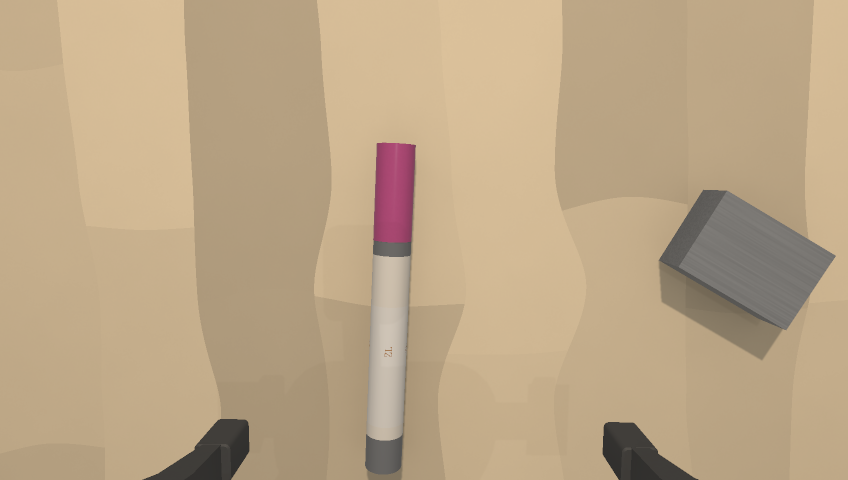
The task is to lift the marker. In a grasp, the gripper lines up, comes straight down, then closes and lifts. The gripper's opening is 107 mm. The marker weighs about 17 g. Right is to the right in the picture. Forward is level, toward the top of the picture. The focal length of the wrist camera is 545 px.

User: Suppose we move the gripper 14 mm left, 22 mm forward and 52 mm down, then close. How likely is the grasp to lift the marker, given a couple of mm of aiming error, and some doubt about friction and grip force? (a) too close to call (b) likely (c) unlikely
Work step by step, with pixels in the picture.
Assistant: Open fingertips: (253, 321) and (525, 323)
Their height above the table: 27 mm
Way in: clear.
Between the pads: nothing. They close 11 mm short of it.
Answer: c
